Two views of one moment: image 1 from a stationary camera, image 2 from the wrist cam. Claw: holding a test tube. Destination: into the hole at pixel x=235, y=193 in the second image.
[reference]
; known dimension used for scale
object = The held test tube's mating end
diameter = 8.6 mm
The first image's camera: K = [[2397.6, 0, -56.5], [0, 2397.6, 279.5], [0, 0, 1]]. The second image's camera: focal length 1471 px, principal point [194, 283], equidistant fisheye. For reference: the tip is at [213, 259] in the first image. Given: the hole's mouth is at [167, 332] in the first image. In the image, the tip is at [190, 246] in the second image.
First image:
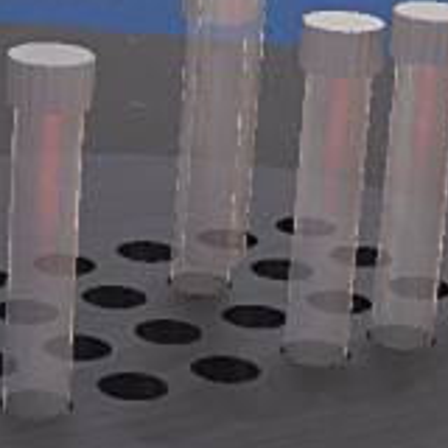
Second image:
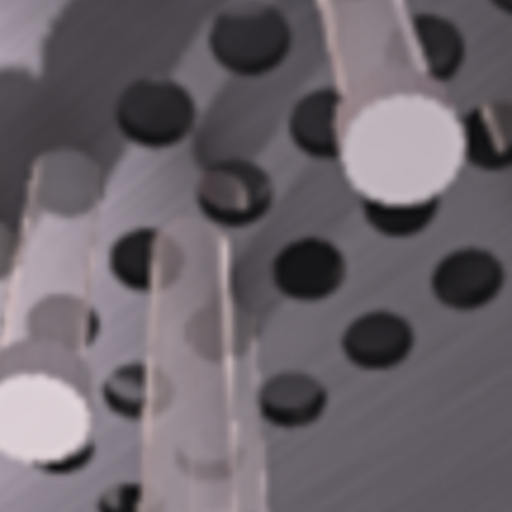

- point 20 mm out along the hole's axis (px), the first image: [176, 197]
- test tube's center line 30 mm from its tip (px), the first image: [229, 51]
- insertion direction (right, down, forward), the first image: [-0.03, 0.93, 0.35]
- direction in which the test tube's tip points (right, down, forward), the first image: [-0.03, 0.93, 0.38]
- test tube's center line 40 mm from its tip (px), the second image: [188, 457]
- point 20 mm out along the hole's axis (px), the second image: [240, 280]
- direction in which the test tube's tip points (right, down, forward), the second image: [0.00, -0.52, 0.85]
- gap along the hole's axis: 11.2 mm
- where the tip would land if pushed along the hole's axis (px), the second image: [189, 199]
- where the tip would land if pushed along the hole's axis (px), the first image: [208, 334]
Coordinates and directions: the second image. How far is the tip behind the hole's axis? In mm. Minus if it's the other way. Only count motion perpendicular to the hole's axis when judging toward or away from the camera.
0.5
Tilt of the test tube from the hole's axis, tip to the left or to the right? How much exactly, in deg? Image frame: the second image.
right, 0.4°
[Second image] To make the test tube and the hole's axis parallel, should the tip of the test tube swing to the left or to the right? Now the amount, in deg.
left, 0.4°
